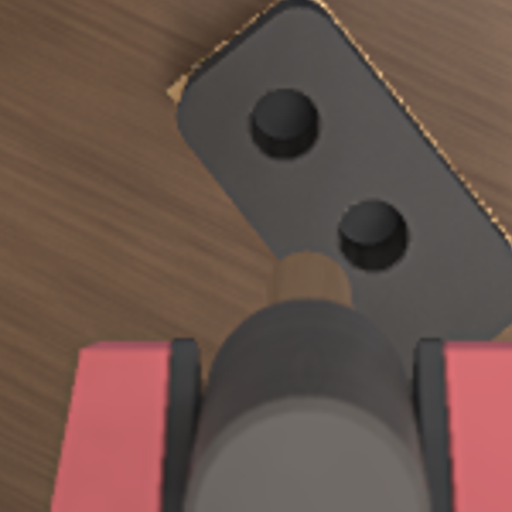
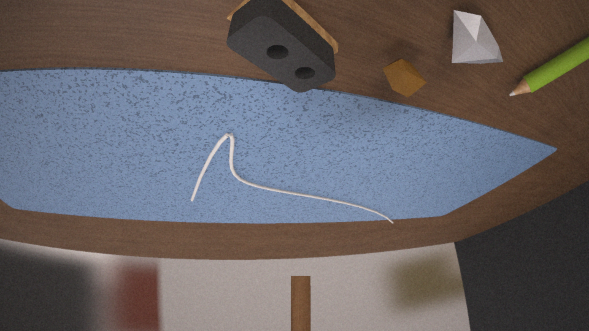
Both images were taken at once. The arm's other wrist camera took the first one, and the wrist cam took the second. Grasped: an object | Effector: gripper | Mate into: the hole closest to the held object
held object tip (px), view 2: (300, 275)
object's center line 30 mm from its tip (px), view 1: (307, 455)
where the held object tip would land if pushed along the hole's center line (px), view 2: (301, 75)
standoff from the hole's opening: 77.7 mm
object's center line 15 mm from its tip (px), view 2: (300, 321)
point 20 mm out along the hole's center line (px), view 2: (305, 115)

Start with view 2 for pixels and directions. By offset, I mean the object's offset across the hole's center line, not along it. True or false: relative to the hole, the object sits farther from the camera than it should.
True

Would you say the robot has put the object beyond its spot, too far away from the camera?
Yes
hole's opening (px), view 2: (304, 73)
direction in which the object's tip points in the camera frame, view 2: [0.00, -0.93, 0.36]
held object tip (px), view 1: (307, 296)
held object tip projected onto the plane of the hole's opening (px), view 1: (296, 114)
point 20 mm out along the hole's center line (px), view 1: (285, 157)
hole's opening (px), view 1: (284, 124)

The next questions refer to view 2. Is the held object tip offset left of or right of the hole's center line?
left

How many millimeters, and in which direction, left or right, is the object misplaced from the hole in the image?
1.3 mm, left
